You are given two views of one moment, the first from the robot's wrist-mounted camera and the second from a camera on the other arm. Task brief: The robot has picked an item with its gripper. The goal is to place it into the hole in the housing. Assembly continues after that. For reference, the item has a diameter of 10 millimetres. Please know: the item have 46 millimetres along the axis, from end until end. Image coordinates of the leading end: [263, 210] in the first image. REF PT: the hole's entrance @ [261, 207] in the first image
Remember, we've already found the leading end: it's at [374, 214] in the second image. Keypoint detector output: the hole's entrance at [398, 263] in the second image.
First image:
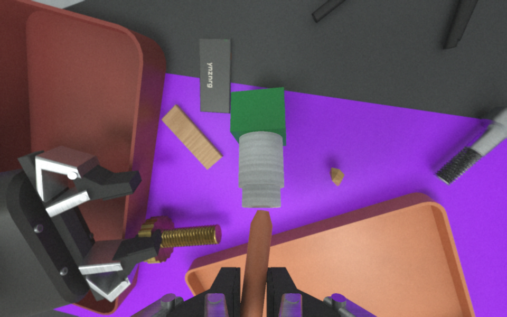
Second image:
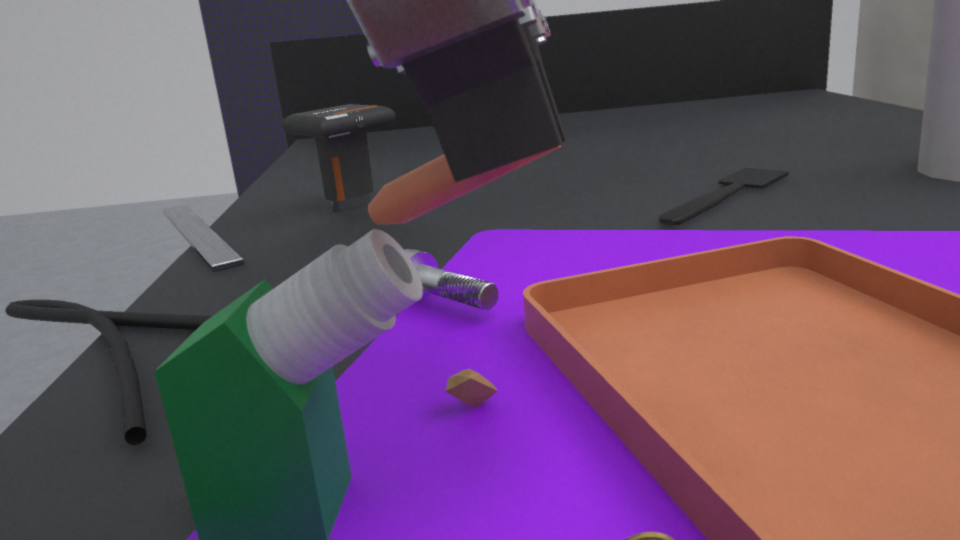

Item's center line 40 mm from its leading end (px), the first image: [252, 305]
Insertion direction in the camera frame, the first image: [0.00, -0.97, 0.26]
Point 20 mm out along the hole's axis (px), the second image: [466, 217]
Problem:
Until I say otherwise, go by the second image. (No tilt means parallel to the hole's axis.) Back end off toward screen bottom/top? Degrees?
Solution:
Toward screen bottom, 8°
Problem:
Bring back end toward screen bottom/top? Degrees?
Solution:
Toward screen top, 8°
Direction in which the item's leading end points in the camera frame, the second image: [-0.86, 0.38, 0.35]
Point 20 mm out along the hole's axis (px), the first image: [261, 249]
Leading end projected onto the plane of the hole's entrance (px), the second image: [367, 219]
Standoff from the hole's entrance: 2 mm
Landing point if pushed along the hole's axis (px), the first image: [263, 206]
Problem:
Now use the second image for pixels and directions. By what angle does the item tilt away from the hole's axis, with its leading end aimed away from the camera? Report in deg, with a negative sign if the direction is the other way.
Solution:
+7
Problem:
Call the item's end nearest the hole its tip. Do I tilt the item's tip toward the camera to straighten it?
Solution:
Yes.
